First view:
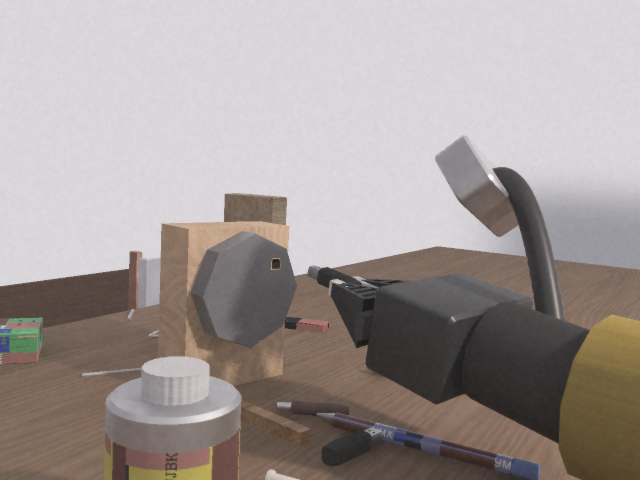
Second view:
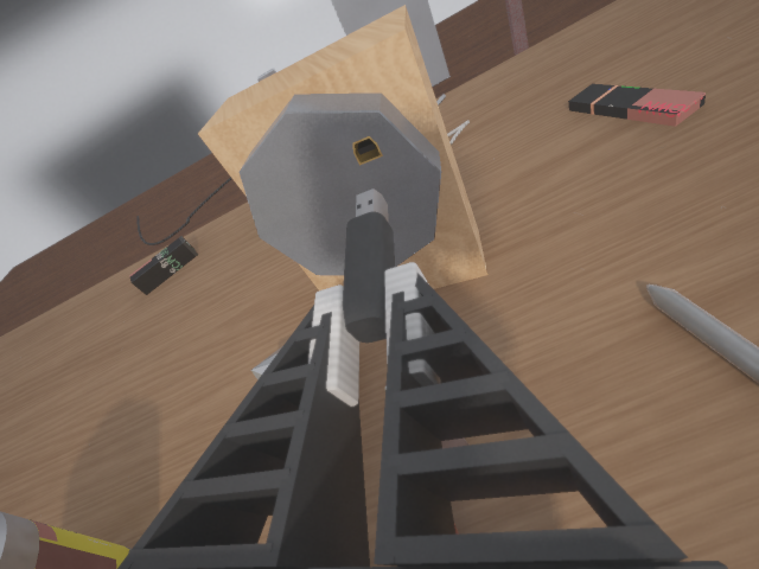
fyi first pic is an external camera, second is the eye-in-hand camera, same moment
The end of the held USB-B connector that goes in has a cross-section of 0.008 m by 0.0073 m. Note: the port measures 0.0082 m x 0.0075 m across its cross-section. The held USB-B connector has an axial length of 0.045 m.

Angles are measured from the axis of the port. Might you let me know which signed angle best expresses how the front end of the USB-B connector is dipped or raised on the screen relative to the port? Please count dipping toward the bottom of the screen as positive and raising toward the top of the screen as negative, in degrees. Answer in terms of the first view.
-7°

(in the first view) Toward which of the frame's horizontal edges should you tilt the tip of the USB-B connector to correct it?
Toward the bottom edge

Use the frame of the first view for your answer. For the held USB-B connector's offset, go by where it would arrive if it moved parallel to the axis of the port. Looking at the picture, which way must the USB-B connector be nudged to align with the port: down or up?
Down

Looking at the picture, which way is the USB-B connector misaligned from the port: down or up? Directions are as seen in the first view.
Up

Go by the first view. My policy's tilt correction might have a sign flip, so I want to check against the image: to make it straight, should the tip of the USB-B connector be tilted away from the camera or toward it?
The tip should be tilted away from the camera.

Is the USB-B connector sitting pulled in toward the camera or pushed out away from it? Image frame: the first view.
Pushed out away from the camera, 4 mm.

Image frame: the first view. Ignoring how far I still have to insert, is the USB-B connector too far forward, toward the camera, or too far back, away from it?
It's too far back.
